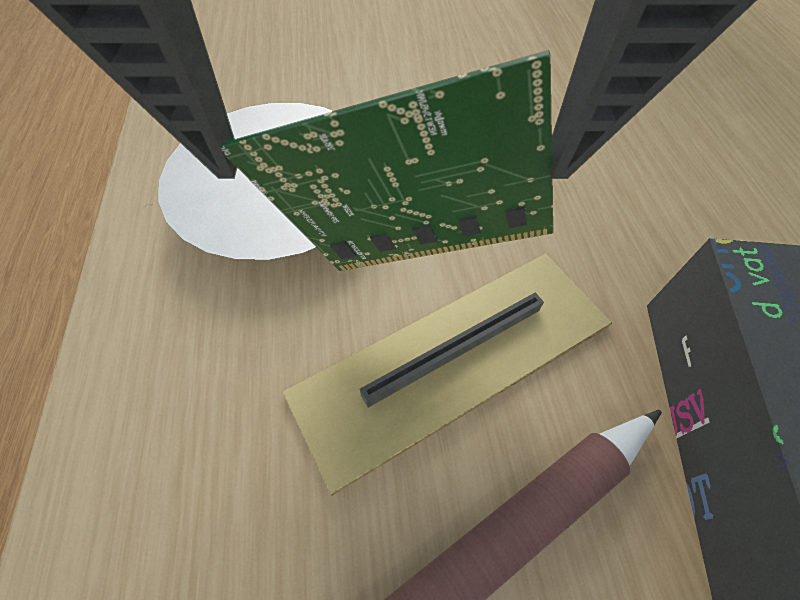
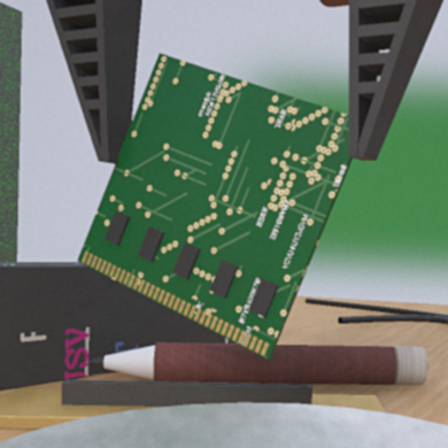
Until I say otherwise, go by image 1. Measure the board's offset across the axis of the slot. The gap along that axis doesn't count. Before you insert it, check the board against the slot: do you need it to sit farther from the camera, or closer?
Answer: Closer

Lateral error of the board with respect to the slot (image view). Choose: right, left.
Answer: Left

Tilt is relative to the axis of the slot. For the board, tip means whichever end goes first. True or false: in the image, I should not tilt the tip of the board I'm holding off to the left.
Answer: False

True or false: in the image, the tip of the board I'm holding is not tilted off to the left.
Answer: True

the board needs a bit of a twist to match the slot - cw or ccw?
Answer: ccw

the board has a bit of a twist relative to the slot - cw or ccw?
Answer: cw

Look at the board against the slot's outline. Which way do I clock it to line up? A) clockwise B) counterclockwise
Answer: B

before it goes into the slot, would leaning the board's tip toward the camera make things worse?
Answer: no

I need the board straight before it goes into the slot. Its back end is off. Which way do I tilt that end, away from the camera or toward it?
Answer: Away from the camera.

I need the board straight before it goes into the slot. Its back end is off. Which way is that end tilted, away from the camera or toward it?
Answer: Toward the camera.
